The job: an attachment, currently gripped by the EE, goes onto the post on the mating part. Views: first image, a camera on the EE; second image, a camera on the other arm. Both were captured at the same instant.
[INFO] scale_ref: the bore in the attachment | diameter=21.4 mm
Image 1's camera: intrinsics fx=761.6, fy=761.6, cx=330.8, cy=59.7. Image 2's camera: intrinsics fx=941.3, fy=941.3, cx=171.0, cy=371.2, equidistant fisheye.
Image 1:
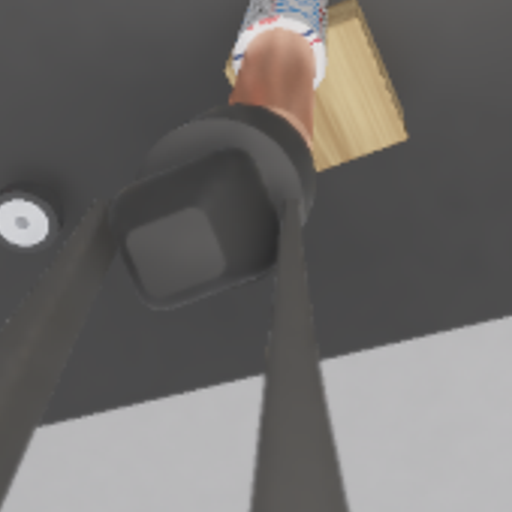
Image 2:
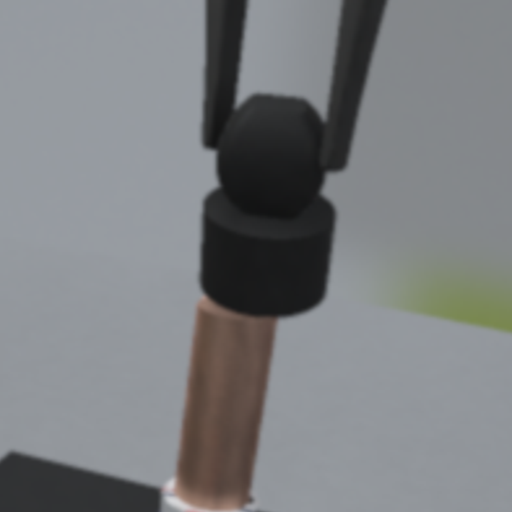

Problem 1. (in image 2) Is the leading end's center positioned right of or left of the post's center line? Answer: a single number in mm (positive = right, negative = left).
5.5
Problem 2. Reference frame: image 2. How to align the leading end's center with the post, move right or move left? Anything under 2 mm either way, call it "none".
left
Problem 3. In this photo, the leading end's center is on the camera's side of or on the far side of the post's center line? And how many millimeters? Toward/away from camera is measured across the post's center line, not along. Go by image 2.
far side, 1.0 mm
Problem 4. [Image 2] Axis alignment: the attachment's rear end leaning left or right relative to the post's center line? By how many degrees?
left, 2.9°
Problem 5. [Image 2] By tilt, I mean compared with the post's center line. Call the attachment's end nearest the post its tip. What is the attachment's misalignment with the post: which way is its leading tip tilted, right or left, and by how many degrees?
Right, 2.9 degrees
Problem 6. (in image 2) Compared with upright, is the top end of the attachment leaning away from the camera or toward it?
toward
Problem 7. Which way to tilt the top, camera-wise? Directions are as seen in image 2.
Away from the camera.
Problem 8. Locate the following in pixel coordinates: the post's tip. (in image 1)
(264, 149)
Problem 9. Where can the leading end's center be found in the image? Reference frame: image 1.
(241, 177)
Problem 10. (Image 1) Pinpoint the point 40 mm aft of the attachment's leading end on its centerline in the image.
(190, 235)
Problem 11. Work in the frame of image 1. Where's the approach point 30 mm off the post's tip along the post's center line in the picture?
(251, 225)
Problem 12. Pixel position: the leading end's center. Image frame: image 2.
(263, 284)
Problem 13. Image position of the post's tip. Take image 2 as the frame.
(238, 308)
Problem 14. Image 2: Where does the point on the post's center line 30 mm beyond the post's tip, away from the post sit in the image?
(253, 191)
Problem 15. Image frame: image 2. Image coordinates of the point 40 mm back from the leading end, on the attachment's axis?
(275, 136)
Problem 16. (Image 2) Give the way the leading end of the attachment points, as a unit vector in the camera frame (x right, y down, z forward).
[-0.02, 0.81, 0.59]
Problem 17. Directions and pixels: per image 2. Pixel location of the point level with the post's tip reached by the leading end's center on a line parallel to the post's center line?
(259, 310)
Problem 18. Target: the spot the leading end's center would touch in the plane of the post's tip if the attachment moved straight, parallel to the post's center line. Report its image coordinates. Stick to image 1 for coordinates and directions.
(245, 162)
